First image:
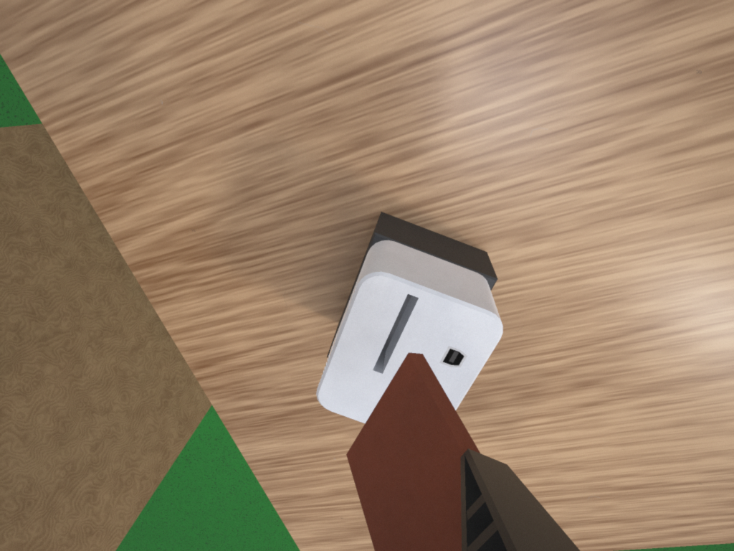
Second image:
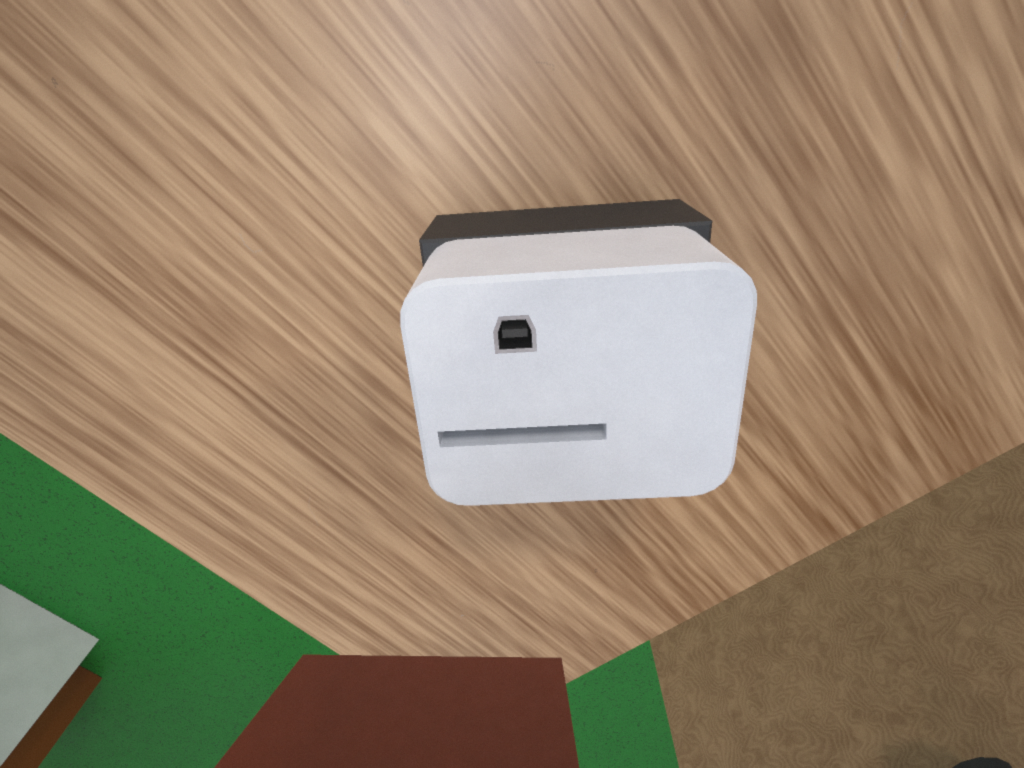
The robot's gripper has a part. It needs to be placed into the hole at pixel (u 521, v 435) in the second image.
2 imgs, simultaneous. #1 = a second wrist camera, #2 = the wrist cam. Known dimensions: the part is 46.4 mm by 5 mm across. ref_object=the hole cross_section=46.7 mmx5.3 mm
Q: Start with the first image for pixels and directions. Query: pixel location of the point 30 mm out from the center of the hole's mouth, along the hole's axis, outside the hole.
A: [390, 377]

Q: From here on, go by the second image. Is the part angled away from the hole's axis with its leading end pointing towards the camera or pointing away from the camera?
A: Away

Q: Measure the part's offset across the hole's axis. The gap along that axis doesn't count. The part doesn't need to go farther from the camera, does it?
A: No, it doesn't.

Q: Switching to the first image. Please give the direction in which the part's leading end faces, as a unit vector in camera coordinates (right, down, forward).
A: [-0.31, -0.57, 0.76]

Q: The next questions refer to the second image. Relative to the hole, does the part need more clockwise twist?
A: No.

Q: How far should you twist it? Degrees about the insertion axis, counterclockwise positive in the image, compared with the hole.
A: +4

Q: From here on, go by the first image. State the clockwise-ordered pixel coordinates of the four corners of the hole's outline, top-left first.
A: [407, 293], [418, 297], [382, 373], [372, 370]

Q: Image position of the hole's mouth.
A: [394, 336]

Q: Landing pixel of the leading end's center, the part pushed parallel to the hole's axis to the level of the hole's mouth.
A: [394, 303]

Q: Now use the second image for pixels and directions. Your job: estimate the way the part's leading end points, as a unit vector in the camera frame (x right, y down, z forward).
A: [0.01, 0.00, 1.00]

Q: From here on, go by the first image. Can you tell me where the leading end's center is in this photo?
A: [381, 407]

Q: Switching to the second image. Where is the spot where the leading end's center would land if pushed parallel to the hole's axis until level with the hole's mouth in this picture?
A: [465, 457]

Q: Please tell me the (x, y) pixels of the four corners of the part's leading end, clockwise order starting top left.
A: [303, 653], [561, 657], [561, 684], [303, 681]

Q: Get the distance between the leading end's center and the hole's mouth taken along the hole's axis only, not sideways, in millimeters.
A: 65.5 mm

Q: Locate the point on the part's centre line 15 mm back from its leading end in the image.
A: [417, 720]

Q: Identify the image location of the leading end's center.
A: [432, 669]

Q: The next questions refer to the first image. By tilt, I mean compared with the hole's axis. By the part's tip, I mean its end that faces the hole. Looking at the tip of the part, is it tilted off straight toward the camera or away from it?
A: Toward

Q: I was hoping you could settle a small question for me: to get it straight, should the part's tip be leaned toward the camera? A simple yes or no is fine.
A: No
